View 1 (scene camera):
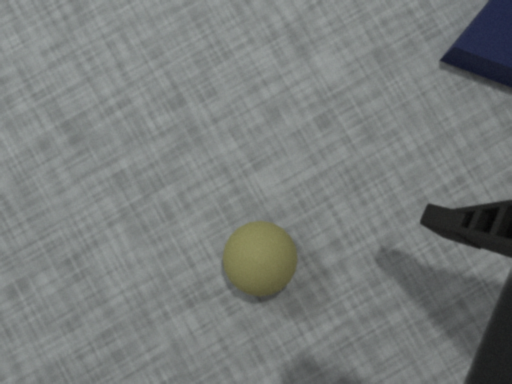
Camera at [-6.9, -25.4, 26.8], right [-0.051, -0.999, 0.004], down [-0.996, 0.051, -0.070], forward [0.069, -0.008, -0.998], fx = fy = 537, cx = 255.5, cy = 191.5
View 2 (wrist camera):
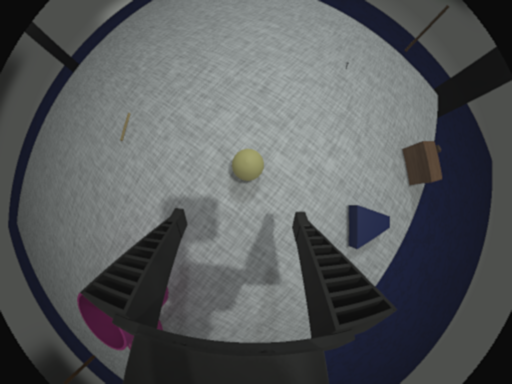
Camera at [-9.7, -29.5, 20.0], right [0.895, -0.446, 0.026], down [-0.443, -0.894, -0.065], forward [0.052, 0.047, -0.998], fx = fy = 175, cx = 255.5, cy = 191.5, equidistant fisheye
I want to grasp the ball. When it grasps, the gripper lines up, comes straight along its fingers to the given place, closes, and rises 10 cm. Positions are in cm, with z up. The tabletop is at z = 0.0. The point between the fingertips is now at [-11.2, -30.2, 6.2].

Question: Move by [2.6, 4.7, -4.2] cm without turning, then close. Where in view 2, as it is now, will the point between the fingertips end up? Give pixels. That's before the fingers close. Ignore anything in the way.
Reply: [243, 164]

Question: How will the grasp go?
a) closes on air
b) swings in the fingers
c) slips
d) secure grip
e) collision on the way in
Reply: d

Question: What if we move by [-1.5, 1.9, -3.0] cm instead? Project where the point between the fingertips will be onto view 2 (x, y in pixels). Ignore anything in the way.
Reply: [218, 205]
